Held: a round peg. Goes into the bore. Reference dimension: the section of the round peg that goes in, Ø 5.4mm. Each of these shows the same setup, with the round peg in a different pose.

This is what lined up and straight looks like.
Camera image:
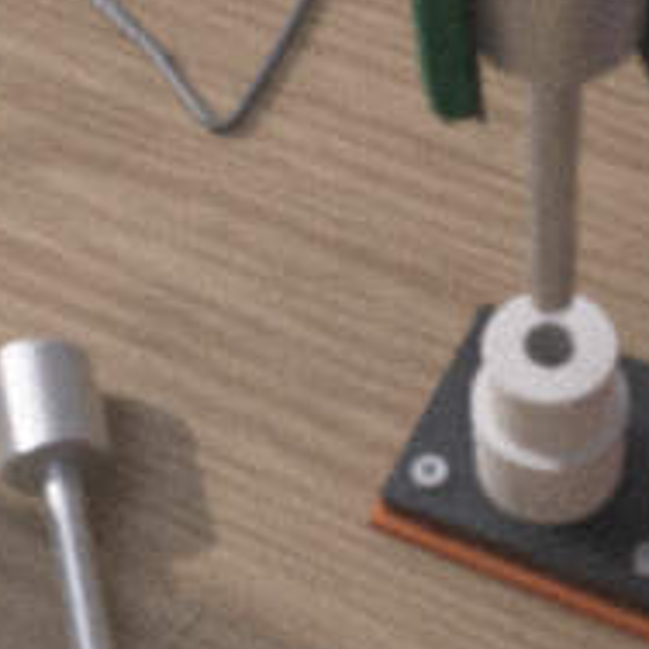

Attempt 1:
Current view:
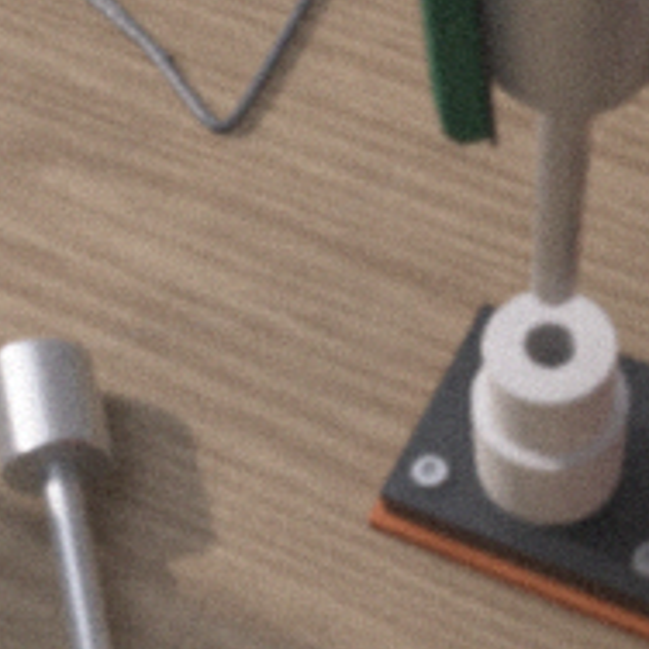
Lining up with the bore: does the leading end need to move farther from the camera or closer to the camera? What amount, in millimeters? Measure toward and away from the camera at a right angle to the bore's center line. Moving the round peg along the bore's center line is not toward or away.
Closer, 1.2 mm
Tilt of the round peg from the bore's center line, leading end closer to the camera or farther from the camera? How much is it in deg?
Farther, 6 degrees
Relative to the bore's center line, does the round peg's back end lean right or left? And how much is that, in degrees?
Right, 1 degree
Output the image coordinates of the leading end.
(554, 287)
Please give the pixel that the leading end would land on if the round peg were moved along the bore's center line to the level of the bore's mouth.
(553, 336)

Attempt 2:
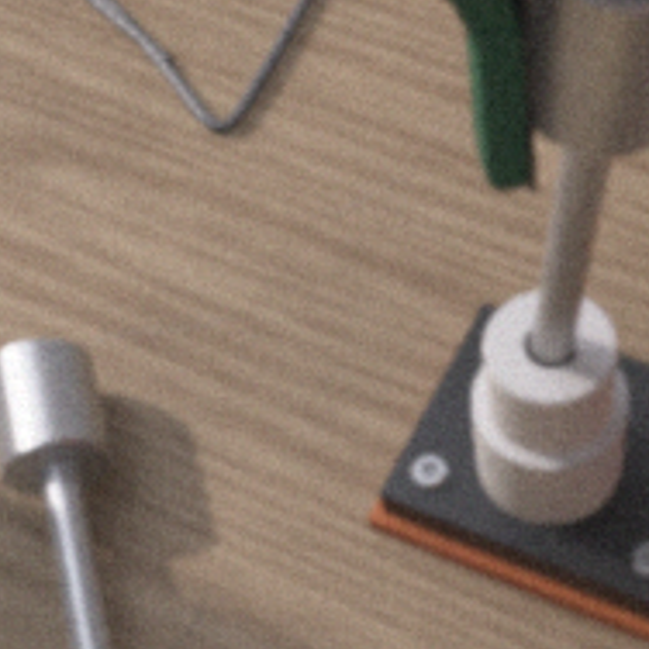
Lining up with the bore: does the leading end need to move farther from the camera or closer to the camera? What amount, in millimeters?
Farther, 0.3 mm
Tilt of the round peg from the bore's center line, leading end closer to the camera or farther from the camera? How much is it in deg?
Closer, 1 degree
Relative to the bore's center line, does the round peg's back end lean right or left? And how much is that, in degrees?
Right, 5 degrees
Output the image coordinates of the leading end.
(552, 344)
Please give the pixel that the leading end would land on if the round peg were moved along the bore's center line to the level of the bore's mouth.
(551, 346)

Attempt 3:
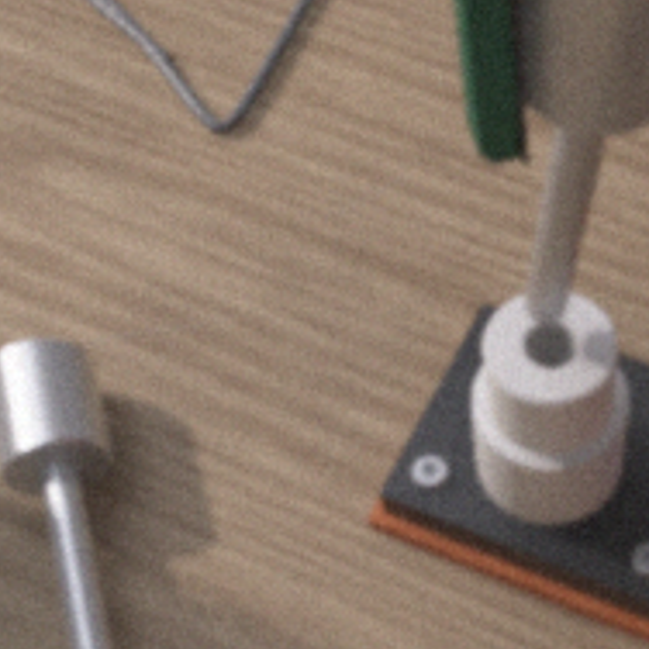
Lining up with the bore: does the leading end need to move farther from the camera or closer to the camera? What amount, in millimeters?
Closer, 2.9 mm
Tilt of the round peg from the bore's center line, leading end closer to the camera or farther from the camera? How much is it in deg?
Farther, 3 degrees
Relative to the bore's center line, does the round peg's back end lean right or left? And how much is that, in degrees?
Right, 6 degrees
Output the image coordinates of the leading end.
(545, 305)
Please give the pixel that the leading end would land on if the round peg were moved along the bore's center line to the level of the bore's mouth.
(545, 324)

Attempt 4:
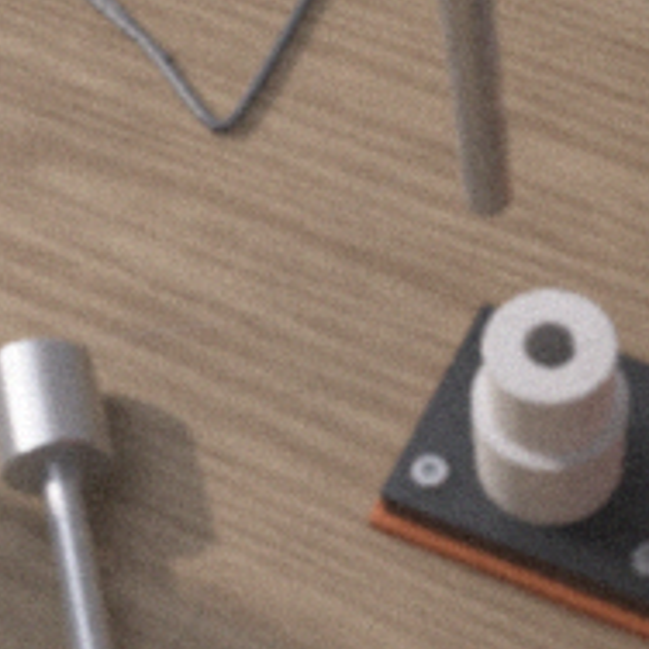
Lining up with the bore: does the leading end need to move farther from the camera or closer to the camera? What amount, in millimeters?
Closer, 4.7 mm
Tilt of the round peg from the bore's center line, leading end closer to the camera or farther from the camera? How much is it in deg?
0 degrees
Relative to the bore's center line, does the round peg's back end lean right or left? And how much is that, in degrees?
Left, 2 degrees
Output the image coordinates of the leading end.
(488, 197)
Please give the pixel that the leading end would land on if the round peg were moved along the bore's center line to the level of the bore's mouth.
(494, 314)

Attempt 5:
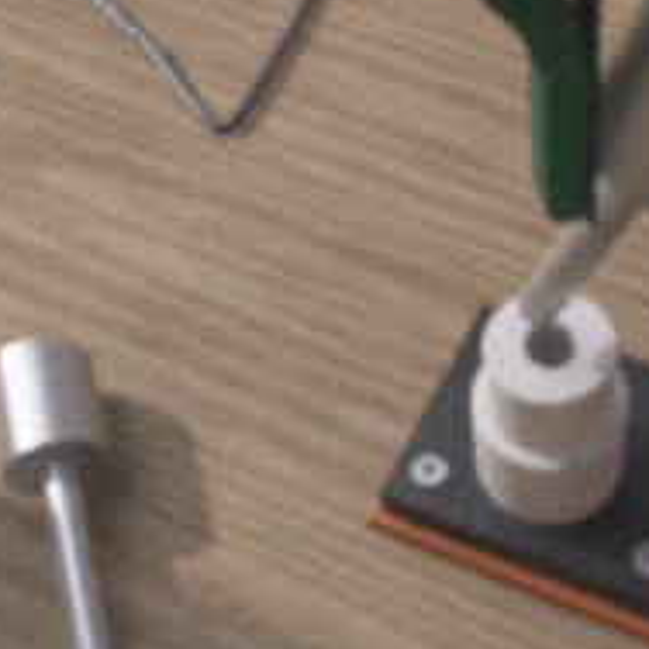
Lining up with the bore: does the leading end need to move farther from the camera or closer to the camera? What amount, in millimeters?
Closer, 2.1 mm
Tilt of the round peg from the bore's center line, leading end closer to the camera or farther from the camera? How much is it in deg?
Farther, 12 degrees
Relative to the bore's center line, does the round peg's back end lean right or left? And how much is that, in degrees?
Right, 15 degrees
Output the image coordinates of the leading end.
(539, 305)
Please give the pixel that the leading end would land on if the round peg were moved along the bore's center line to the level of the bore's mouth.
(539, 330)
